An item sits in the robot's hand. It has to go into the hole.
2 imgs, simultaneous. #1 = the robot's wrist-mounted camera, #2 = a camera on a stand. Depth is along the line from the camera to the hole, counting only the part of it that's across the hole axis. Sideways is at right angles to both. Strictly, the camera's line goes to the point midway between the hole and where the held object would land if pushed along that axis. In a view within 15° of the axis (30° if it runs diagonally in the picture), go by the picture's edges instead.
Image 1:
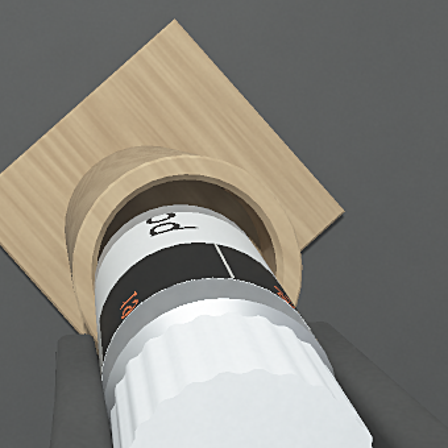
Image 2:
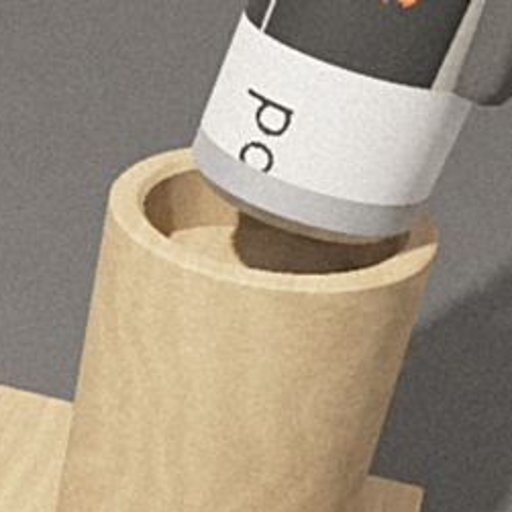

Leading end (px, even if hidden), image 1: (176, 280)
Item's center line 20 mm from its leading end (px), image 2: (366, 33)
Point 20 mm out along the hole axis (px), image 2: (309, 47)
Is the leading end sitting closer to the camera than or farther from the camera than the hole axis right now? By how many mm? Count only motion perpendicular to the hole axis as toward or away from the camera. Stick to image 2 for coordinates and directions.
Closer, 0.8 mm
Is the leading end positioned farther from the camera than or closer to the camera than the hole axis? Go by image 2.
Closer
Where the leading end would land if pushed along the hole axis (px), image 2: (290, 217)
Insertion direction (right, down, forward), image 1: [-0.02, 0.00, 1.00]
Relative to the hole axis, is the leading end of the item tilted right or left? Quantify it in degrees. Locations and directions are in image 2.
Left, 9 degrees
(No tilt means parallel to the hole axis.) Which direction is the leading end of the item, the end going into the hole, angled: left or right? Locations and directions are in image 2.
left
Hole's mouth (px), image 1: (187, 270)
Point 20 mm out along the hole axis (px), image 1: (215, 299)
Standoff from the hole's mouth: 2.3 mm
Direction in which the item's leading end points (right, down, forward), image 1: [0.01, -0.19, 0.98]
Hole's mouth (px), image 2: (270, 211)
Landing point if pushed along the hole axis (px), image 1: (174, 277)
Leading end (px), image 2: (295, 199)
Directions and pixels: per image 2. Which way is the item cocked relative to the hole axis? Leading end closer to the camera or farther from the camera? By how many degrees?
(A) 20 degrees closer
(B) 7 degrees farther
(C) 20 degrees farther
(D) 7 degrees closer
D
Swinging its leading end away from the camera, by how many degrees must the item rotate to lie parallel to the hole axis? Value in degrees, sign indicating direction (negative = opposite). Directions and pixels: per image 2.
7
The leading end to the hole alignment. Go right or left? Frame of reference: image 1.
Right
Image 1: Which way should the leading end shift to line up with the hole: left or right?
Right
